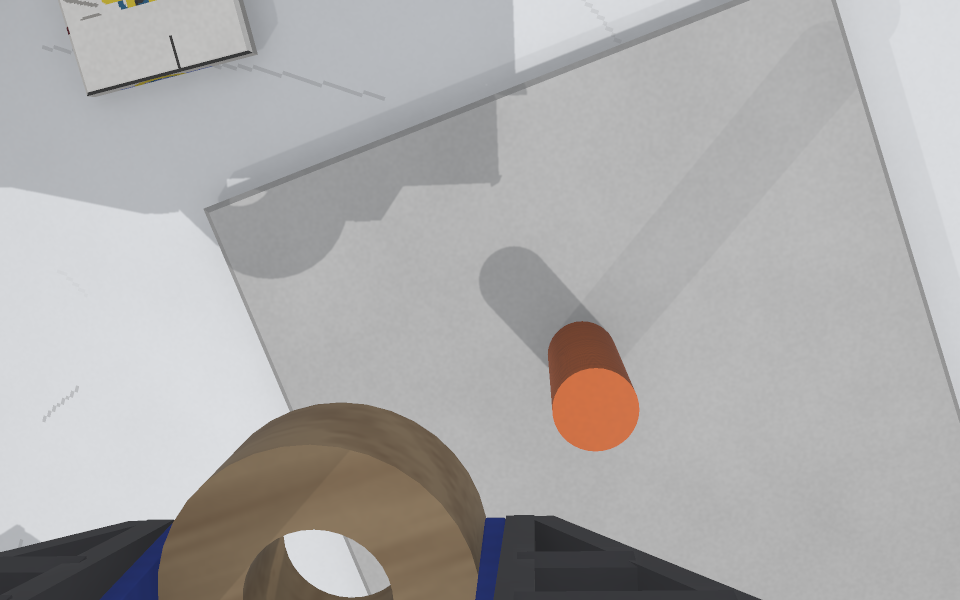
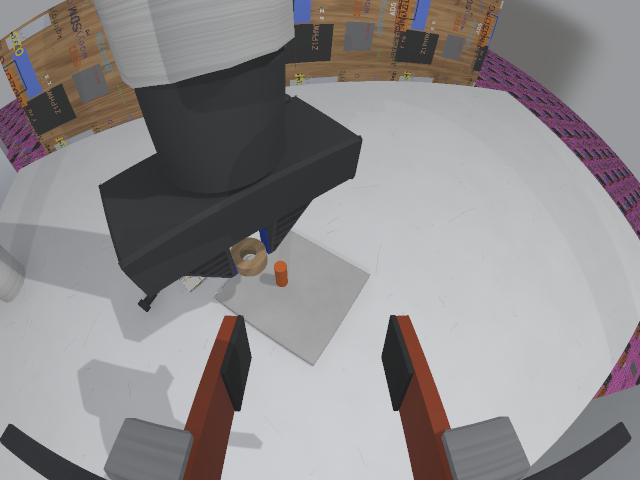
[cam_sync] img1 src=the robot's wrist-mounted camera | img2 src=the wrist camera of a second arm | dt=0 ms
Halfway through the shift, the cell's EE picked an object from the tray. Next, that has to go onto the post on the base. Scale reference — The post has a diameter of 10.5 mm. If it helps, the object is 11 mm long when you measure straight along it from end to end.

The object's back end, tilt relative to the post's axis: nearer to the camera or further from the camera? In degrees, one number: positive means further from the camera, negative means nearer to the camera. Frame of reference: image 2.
0

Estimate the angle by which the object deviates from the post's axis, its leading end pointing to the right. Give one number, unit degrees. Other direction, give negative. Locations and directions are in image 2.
0

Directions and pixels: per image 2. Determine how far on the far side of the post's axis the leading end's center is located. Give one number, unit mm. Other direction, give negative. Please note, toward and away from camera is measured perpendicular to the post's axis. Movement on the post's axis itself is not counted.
-10.2

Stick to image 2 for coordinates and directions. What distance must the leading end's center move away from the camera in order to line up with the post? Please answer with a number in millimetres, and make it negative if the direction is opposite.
10.2
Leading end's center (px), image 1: (348, 536)
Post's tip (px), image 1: (595, 410)
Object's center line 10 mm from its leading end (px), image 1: (319, 597)
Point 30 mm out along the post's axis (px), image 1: (621, 514)
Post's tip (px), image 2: (280, 266)
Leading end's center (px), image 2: (250, 261)
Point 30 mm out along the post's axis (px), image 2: (278, 245)
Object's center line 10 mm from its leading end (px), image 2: (248, 253)
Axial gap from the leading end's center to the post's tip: 33.1 mm
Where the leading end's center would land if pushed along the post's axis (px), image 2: (256, 282)
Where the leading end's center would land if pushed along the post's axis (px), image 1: (404, 416)
